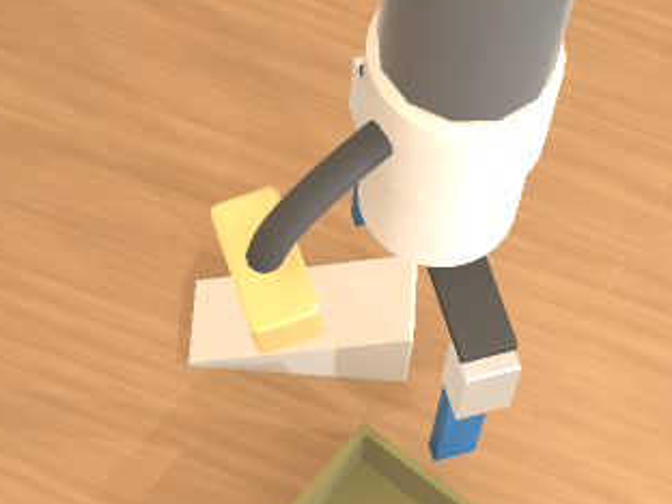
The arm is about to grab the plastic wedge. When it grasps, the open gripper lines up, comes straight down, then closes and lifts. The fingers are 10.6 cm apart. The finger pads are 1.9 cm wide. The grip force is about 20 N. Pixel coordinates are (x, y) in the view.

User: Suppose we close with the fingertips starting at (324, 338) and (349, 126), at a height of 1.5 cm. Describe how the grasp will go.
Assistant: A finger hits the plastic wedge on the way in.
